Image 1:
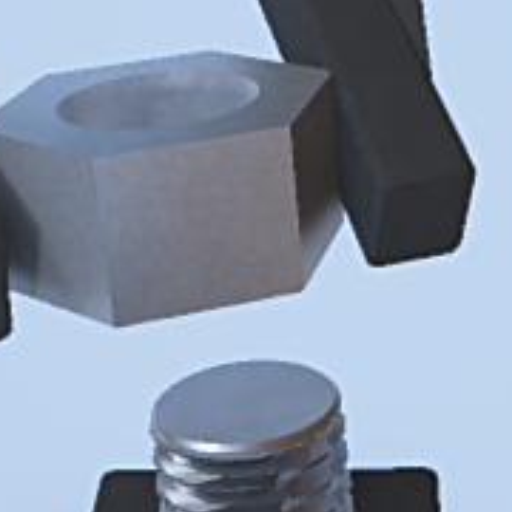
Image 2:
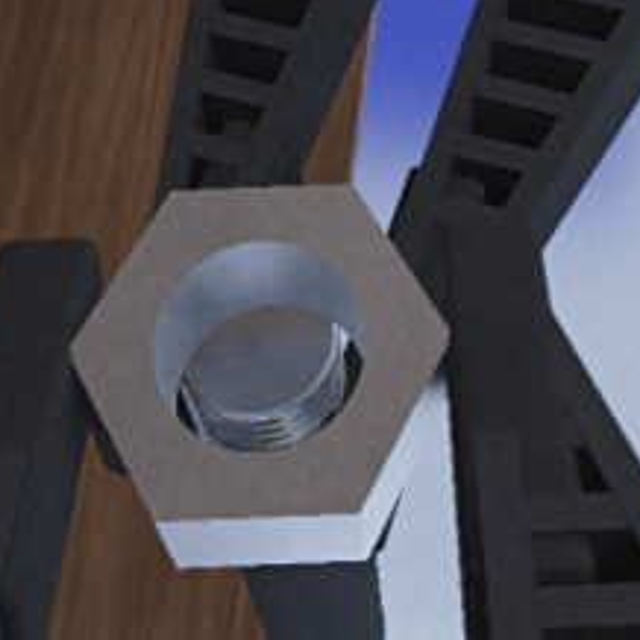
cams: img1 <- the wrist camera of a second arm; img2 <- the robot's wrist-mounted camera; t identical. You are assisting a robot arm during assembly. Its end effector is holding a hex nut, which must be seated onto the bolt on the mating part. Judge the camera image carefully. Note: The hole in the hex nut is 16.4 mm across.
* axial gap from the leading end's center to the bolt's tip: 9.7 mm
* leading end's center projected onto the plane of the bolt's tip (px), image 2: (282, 435)
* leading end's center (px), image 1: (175, 255)
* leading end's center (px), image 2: (273, 400)
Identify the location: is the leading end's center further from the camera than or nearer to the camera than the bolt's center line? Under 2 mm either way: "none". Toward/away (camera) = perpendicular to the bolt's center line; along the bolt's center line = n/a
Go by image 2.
nearer
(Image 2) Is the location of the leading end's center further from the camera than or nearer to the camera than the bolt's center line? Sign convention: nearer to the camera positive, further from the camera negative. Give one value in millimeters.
9.7
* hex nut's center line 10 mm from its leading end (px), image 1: (162, 140)
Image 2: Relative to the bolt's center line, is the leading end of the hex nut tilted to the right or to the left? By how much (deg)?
0°
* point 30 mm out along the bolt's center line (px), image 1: (207, 37)
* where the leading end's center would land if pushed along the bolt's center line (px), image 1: (188, 360)
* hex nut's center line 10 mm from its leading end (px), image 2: (263, 359)
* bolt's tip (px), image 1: (245, 400)
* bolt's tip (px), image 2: (254, 332)
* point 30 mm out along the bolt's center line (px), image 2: (219, 193)
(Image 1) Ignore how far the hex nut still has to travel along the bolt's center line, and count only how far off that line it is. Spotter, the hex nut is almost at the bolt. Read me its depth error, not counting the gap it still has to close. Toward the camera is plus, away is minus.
-8.7 mm
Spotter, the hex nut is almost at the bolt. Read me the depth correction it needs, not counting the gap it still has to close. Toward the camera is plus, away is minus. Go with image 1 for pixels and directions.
+8.7 mm
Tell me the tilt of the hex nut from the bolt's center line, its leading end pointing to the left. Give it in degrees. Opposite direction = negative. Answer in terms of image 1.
0
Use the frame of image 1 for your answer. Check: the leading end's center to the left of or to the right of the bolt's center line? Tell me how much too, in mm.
4.3 mm left
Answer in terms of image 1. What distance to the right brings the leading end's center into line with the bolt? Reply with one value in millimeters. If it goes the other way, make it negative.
4.3
